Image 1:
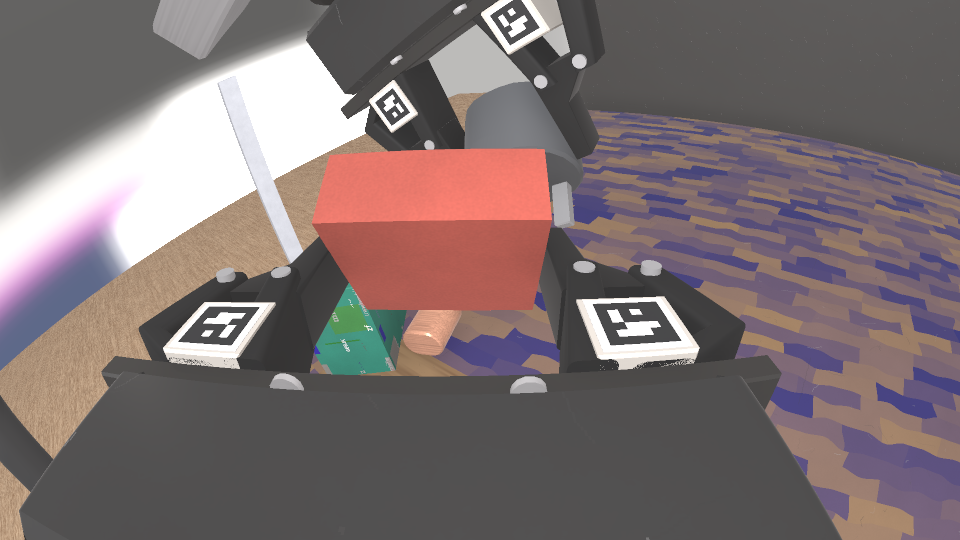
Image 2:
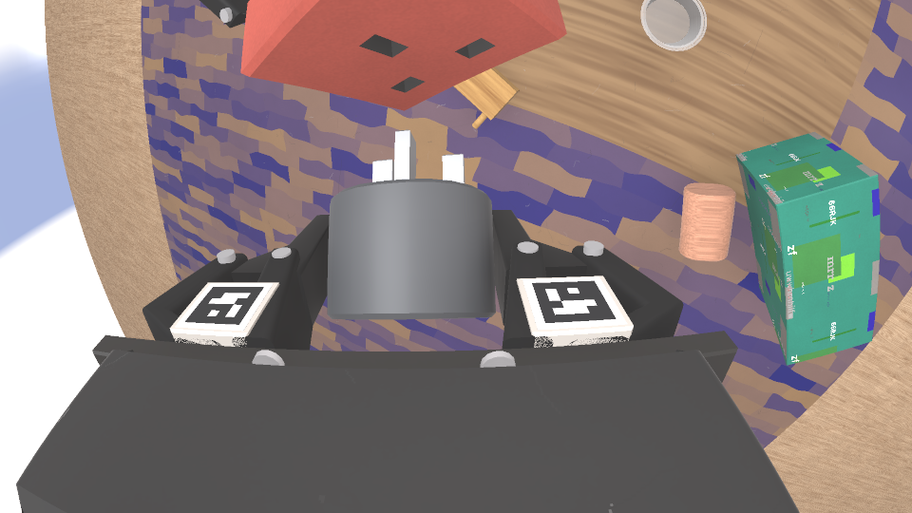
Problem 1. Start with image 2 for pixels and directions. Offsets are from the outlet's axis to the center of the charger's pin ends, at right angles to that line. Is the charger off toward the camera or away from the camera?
away from the camera

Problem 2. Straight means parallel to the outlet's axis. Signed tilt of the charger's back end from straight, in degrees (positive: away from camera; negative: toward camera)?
-6°

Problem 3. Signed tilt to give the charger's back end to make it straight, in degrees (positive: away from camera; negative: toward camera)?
+6°

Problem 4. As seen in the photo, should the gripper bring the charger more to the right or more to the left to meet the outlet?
It should bring it more to the right.

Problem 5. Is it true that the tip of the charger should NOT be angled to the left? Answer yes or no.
no

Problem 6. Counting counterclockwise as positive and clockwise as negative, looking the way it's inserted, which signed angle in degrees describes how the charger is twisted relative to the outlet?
-35°

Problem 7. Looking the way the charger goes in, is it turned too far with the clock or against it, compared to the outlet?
With it

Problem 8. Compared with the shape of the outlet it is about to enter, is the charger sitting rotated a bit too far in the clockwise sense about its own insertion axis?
Yes
